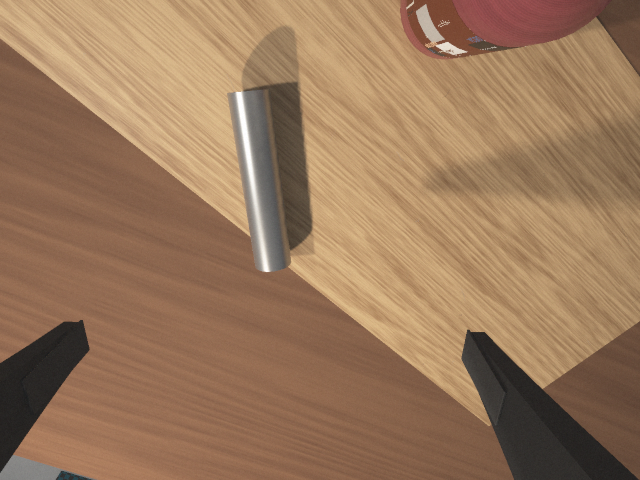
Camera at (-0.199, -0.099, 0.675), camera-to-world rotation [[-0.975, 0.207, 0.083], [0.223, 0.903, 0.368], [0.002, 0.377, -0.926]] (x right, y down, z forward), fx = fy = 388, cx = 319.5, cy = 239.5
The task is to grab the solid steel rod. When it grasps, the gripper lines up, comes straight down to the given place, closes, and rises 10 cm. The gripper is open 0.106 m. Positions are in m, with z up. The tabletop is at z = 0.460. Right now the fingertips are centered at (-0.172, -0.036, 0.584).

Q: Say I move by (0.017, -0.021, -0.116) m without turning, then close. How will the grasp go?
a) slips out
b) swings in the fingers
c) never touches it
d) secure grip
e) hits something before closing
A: d

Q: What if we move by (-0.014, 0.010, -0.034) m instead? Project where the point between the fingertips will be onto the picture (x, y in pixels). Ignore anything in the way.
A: (330, 299)

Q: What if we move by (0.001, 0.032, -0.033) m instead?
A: (304, 353)

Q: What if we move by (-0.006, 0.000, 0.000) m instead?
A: (296, 335)

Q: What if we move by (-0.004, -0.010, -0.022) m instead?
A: (285, 271)
